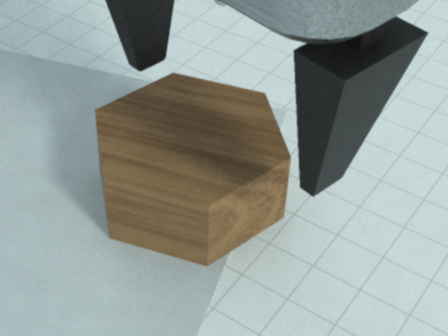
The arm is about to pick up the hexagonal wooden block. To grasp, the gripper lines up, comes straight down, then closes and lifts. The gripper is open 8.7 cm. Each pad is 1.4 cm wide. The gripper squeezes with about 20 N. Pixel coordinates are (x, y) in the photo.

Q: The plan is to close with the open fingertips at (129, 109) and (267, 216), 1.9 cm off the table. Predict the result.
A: It's held firmly, and lifts cleanly.
